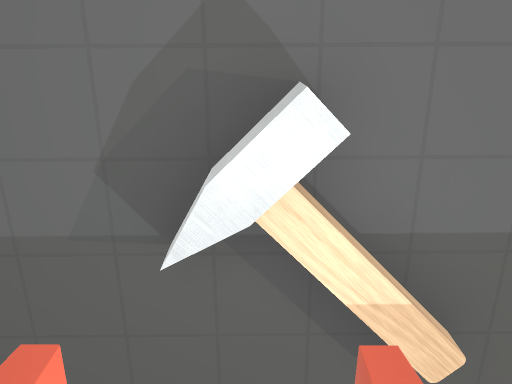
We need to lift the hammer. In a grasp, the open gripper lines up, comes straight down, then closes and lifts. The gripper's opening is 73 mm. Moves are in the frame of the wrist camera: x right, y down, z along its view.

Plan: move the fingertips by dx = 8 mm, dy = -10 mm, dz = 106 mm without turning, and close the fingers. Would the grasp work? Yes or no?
No
